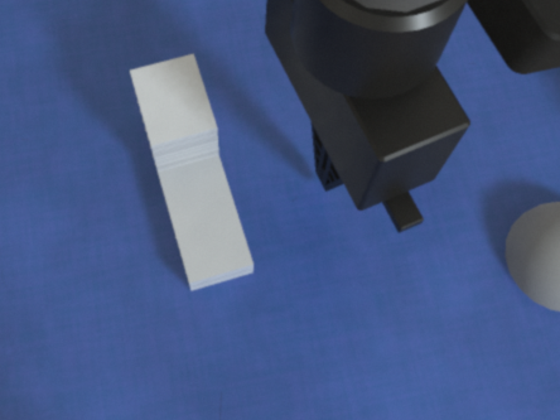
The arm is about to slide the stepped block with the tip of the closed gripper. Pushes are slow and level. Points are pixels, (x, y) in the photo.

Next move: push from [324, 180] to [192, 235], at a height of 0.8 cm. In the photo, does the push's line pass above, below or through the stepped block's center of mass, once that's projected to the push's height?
Below it

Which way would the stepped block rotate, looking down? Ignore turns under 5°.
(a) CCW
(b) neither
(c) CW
c
